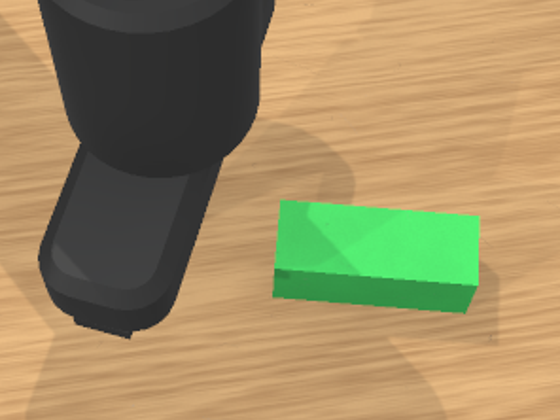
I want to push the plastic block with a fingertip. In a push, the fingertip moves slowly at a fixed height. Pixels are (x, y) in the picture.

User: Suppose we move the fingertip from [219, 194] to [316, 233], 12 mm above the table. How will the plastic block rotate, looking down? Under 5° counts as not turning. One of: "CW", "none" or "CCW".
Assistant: none
